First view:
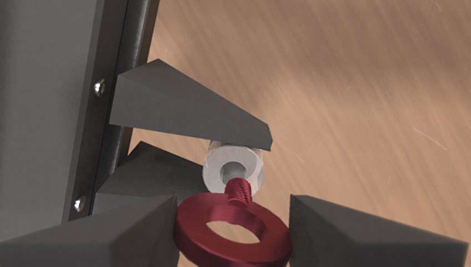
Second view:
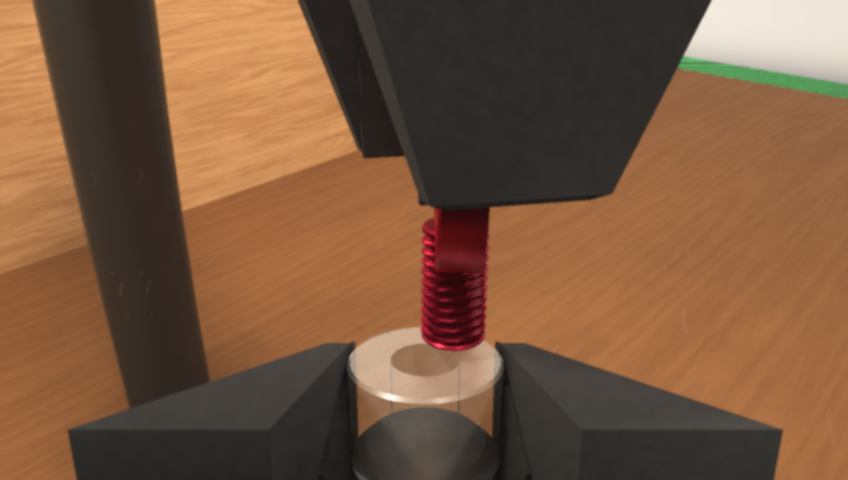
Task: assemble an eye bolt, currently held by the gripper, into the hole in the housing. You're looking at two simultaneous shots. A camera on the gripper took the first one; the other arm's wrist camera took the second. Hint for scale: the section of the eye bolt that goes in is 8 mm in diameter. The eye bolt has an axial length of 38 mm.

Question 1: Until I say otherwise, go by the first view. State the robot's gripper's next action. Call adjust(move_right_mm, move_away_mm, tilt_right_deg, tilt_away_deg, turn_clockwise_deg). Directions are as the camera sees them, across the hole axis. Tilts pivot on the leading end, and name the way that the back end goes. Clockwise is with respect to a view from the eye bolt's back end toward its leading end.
adjust(-1.7, -3.8, 2, 0, 0)
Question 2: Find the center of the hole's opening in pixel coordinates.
(233, 174)
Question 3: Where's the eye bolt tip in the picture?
(238, 188)
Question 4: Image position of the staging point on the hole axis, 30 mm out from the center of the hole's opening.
(229, 226)
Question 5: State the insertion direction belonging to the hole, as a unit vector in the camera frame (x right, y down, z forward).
[0.02, -0.29, 0.96]
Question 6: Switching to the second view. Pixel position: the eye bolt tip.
(452, 336)
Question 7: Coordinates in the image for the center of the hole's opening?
(425, 359)
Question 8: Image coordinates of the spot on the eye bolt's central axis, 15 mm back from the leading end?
(455, 219)
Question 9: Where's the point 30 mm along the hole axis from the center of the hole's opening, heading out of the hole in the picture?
(425, 102)
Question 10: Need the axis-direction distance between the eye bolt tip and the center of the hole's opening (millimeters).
1.7 mm
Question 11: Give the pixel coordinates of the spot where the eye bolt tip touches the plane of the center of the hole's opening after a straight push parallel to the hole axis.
(452, 349)
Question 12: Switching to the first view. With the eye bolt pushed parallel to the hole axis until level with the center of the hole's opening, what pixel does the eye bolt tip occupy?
(238, 186)
